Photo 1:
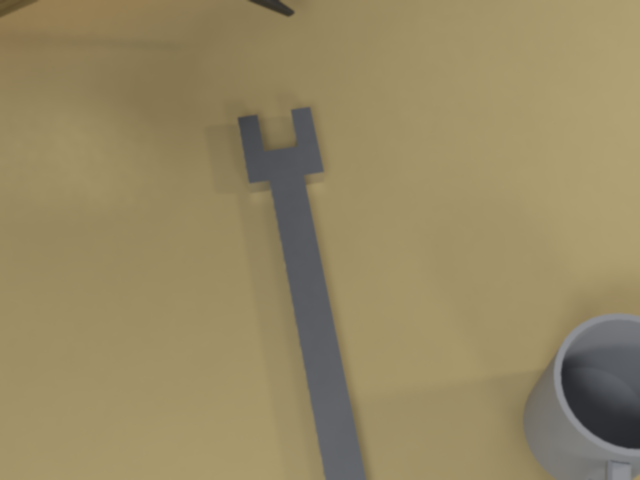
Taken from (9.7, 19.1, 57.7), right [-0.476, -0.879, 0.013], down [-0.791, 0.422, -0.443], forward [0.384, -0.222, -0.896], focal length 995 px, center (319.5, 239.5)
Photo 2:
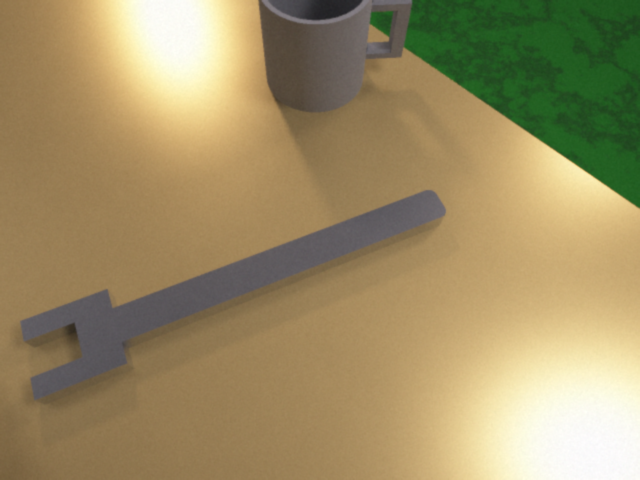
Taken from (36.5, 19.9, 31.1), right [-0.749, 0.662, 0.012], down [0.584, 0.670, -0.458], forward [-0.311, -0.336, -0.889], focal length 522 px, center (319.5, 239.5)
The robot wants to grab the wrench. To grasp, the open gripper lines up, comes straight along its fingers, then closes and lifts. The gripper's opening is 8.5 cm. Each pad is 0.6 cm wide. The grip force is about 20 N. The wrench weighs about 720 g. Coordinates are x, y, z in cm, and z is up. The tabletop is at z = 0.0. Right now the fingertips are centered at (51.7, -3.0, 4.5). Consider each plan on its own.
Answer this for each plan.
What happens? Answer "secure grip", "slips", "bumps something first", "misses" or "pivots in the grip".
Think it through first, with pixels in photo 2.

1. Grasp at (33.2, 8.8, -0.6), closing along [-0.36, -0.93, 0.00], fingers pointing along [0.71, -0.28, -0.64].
Open fingertips: (219, 265) and (256, 387)
Their height above the table: -0.6 cm
Way in: a finger hits the table at (271, 381).
Answer: bumps something first

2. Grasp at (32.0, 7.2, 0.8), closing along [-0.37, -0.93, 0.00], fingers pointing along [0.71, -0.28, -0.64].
Open fingertips: (216, 228) and (253, 347)
Their height above the table: 0.8 cm
Way in: clear.
The fingers overlap it by 1.1 cm from their tips.
Width at the pads: 2.2 cm
Once gripped, the pads press on it about 5° from head-on.
Weight: about 720 g
Center of mass: (232, 285)
The pads can hold that.
Answer: secure grip

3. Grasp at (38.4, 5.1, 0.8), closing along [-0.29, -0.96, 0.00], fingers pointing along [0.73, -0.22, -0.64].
Open fingertips: (108, 266) and (146, 391)
Their height above the table: 0.8 cm
Way in: clear.
The fingers overlap it by 1.2 cm from their tips.
Width at the pads: 2.2 cm
Once gripped, the pads press on it head-on.
Weight: about 720 g
Center of mass: (232, 285)
That's more twist than the pads can resist.
Answer: pivots in the grip
